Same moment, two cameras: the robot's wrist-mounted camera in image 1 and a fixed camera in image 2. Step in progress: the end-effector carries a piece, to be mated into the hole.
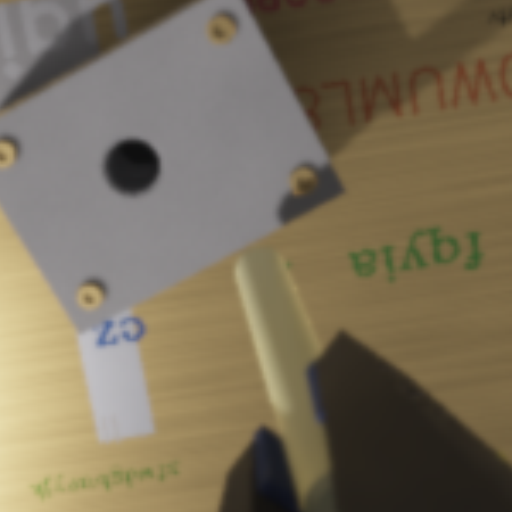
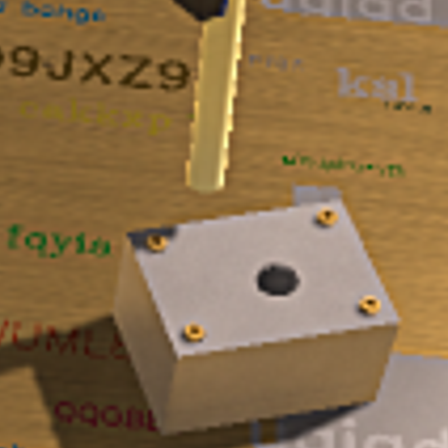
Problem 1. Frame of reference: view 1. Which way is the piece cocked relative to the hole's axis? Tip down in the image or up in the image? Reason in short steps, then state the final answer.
Tip at (260, 268)
50 mm back along its center line: (309, 407)
If it were straight, that would be at (278, 386)
The difference has a component of 21.6 px down in the image
At about 7.76 px/mm, that's 21.6 / 7.76 = 2.8 mm
Its rear end leans asin(2.8 / 50) = 3° that way, so its tip points up in the image
Answer: up

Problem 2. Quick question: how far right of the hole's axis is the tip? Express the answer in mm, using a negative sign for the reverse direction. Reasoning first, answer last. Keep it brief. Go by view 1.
Tip at (260, 268), hole at (133, 166)
Gap along the axis ≈ 10.4 mm
Pushed straight in, it lands at (257, 251)
Its miss has a component of 124.1 px right
Scale that way ≈ 5.86 px/mm
Offset = 124.1 / 5.86 = 21.2 mm
Answer: 21.2

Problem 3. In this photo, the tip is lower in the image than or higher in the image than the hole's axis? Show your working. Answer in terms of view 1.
Tip at (260, 268), hole at (133, 166)
Gap along the axis ≈ 10.4 mm
Pushed straight in, it lands at (257, 251)
Its miss has a component of 85.5 px down in the image
Scale that way ≈ 5.7 px/mm
Offset = 85.5 / 5.7 = 15.0 mm
Answer: lower

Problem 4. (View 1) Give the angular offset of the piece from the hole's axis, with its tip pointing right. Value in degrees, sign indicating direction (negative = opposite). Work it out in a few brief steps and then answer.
Tip at (260, 268)
50 mm back along its center line: (309, 407)
If it were straight, that would be at (278, 386)
The difference has a component of 31.4 px right
At about 8.34 px/mm, that's 31.4 / 8.34 = 3.8 mm
Its rear end leans asin(3.8 / 50) = 4° that way, so its tip points left
Answer: -4
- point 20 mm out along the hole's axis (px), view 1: (124, 191)
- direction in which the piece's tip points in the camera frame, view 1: [-0.07, -0.31, 0.95]
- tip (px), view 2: (204, 183)
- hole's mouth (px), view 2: (276, 279)
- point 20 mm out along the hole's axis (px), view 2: (291, 218)
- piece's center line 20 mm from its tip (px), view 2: (212, 115)
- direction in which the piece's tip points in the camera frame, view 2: [0.06, 0.66, 0.74]
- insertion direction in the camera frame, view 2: [0.01, 0.61, 0.79]
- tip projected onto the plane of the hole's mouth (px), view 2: (198, 215)
